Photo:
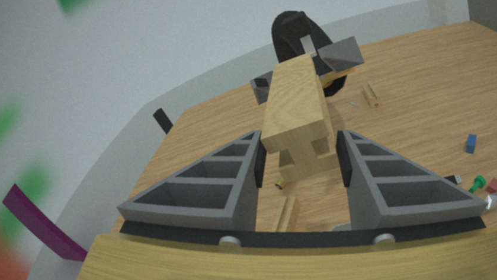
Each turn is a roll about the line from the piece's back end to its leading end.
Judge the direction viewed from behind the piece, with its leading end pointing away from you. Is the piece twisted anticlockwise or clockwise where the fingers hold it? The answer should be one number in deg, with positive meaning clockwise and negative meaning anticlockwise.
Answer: -21
